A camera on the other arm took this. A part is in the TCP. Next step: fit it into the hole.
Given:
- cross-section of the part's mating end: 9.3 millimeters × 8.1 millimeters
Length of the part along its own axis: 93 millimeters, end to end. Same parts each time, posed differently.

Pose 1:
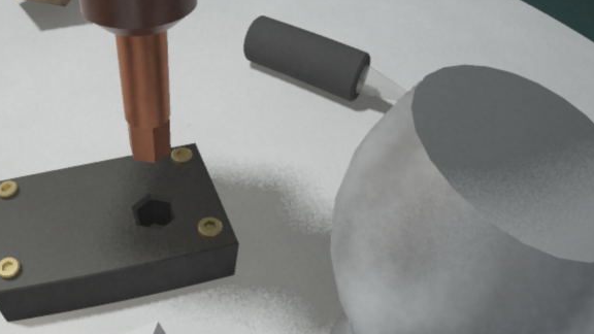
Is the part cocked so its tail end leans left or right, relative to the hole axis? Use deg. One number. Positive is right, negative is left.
0
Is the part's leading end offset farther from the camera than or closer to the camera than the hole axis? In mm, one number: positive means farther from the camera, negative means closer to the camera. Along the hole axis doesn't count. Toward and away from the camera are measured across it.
0.0
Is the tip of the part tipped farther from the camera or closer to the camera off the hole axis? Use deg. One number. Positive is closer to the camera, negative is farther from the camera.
0
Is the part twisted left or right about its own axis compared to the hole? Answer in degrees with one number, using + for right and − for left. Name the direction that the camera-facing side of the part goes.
0
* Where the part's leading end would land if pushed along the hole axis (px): [155, 211]

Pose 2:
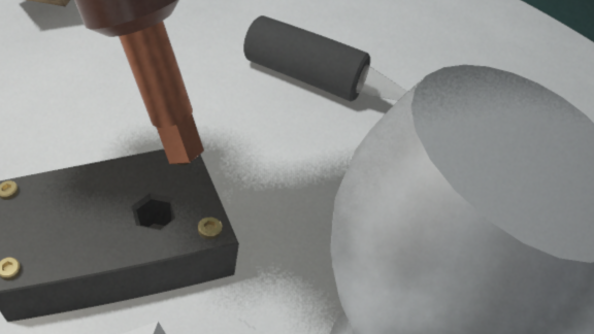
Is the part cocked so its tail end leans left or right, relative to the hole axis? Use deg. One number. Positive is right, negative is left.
-15
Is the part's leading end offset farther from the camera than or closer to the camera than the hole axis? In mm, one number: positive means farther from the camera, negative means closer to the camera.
1.8
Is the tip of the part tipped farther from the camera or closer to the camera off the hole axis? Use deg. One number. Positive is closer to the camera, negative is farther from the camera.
13
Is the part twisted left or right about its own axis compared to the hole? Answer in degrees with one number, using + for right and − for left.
-1
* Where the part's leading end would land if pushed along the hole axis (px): [186, 204]

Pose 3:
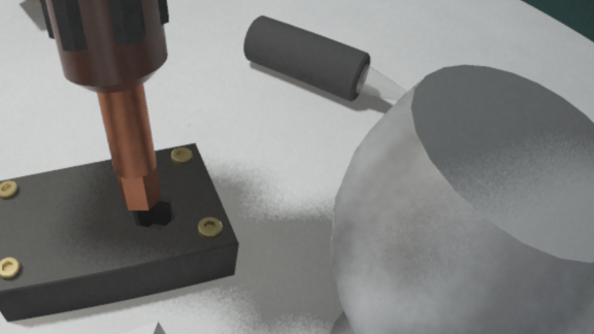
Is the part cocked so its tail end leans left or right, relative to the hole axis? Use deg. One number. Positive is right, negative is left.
-4
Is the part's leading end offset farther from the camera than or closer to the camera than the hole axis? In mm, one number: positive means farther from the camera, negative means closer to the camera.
-3.3
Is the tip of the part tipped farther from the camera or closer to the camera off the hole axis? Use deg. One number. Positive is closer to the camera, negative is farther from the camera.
8
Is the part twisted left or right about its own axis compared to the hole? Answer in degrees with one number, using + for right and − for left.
9
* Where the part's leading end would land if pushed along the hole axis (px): [144, 222]

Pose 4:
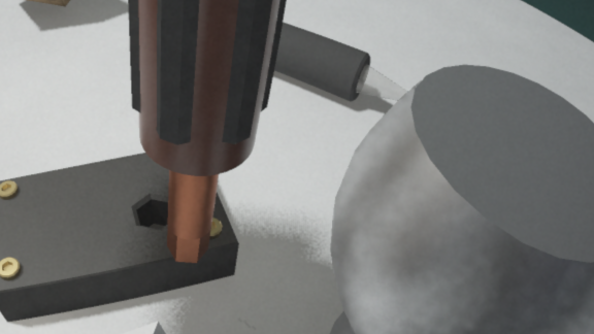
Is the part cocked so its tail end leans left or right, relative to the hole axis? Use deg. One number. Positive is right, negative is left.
3
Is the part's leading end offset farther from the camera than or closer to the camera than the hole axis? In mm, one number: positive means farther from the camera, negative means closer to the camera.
-12.6
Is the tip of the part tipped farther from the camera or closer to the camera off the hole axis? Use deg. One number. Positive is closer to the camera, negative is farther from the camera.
-1
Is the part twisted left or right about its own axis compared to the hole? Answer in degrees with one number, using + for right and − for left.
11
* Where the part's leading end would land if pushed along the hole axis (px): [187, 251]

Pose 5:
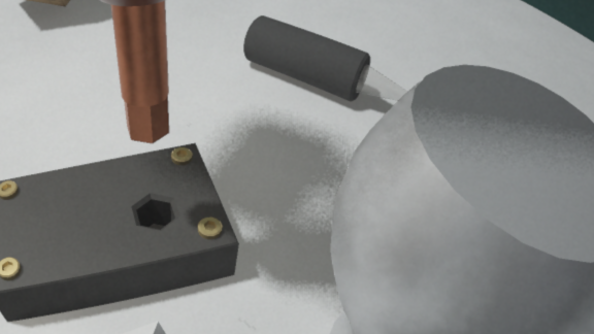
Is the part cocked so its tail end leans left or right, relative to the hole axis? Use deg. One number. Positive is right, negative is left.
0
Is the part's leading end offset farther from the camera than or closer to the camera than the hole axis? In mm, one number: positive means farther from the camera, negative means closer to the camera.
0.0
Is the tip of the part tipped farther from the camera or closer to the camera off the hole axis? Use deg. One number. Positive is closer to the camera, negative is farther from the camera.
0
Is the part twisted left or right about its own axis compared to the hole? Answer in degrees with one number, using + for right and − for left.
0
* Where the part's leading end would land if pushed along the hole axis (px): [154, 211]

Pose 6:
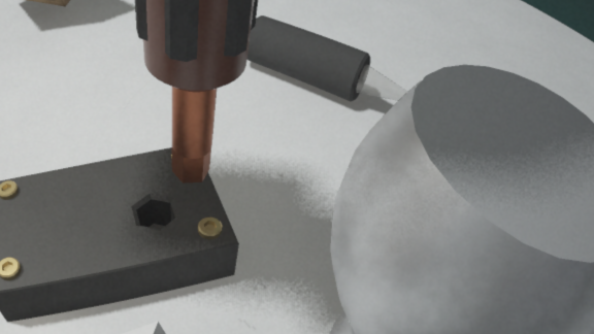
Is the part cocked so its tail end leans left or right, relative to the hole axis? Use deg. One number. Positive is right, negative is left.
1
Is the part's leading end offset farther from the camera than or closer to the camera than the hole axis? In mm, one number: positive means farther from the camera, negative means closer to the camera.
7.1
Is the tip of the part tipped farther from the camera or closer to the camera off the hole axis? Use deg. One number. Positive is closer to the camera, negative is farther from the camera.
-5
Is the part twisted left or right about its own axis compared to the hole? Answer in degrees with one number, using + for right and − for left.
20
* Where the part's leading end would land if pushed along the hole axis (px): [190, 188]
